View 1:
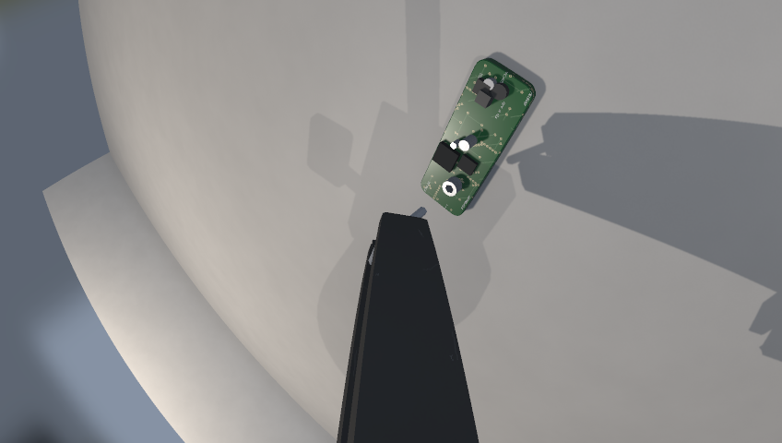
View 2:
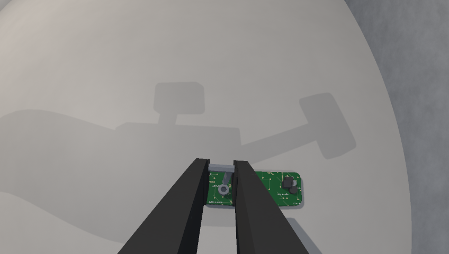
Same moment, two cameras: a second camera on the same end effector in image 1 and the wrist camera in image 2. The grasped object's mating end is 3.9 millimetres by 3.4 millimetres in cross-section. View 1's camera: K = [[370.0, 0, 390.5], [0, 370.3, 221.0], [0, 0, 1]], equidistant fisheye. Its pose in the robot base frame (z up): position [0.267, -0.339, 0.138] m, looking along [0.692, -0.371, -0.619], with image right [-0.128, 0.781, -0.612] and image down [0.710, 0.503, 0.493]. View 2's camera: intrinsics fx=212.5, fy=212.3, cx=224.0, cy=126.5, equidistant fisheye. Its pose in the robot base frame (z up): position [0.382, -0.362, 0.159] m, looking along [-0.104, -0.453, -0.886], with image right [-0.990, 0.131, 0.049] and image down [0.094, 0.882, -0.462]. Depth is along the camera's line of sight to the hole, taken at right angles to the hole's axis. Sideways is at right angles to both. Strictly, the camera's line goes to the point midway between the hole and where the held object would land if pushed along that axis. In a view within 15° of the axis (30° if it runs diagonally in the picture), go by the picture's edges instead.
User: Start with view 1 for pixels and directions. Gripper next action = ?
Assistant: It's lined up and straight, so slide it straight in.
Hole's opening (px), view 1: (449, 188)
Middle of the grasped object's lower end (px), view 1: (423, 210)
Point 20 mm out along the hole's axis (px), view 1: (426, 208)
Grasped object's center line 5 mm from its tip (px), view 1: (417, 215)
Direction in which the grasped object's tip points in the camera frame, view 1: [0.60, -0.48, 0.64]
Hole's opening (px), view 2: (223, 189)
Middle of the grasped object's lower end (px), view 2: (225, 182)
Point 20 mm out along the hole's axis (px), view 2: (225, 183)
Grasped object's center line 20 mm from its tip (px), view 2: (228, 174)
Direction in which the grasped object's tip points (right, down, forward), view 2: [-0.08, 0.46, 0.89]
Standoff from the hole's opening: 22 mm
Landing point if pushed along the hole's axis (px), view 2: (223, 188)
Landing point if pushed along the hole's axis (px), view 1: (448, 188)
